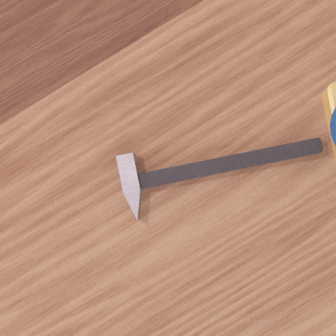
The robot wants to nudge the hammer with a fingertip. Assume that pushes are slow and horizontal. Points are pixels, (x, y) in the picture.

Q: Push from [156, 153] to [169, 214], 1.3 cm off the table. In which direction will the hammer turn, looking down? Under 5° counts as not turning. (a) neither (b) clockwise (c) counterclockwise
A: b
